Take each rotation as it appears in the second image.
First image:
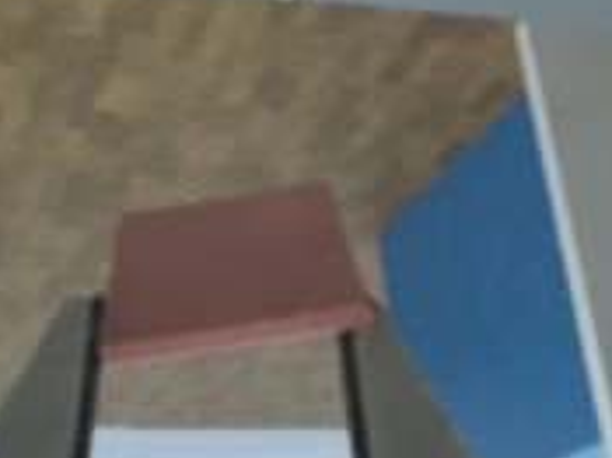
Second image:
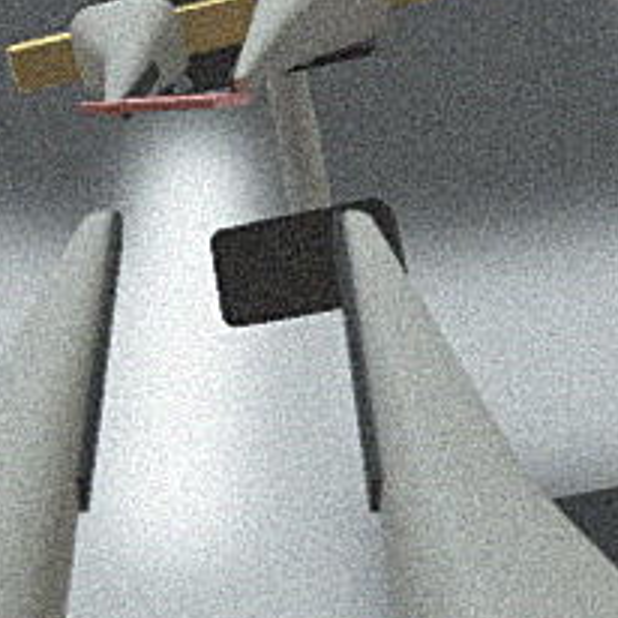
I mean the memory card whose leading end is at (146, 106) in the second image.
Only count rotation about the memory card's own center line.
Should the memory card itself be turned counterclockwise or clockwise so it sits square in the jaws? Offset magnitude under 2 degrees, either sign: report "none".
Counterclockwise
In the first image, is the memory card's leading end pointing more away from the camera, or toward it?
Away
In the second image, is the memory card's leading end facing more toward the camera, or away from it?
Toward
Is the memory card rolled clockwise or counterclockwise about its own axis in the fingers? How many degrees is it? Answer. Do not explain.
Clockwise, 9 degrees
